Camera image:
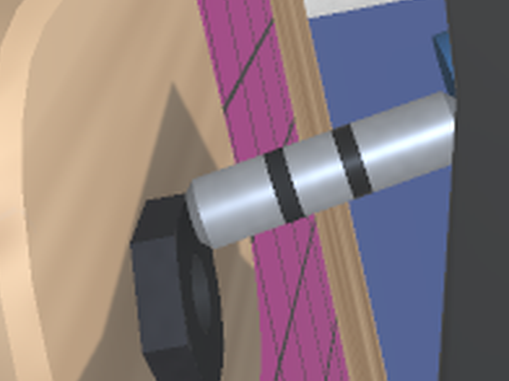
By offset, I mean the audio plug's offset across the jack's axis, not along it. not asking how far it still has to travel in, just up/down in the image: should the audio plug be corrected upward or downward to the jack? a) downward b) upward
a

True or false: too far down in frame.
False

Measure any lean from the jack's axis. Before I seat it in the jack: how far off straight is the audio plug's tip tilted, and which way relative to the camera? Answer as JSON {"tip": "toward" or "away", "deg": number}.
{"tip": "toward", "deg": 5}

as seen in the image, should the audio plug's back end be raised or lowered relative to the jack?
it should be lowered.
